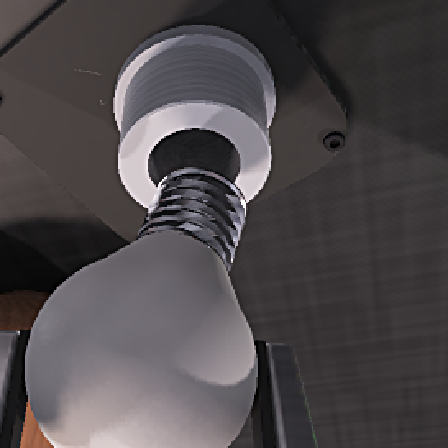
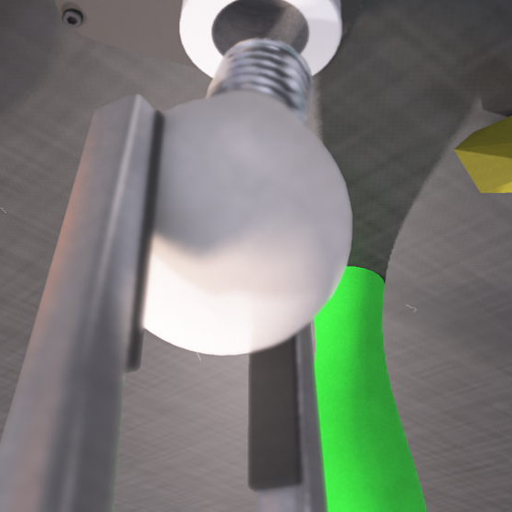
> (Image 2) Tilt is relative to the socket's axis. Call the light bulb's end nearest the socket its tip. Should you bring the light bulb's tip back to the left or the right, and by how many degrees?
The left, 8°
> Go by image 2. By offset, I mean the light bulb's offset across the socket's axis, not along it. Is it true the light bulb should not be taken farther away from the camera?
Yes
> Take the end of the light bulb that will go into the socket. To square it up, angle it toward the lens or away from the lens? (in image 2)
Toward the lens
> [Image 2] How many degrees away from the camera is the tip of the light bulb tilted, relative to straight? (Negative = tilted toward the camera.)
12°
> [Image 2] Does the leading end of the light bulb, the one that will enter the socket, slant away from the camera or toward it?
away
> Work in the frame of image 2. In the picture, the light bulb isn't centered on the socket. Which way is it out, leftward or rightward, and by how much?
Rightward, 1.2 mm
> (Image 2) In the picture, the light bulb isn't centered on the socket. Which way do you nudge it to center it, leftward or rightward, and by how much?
Leftward, 1.2 mm
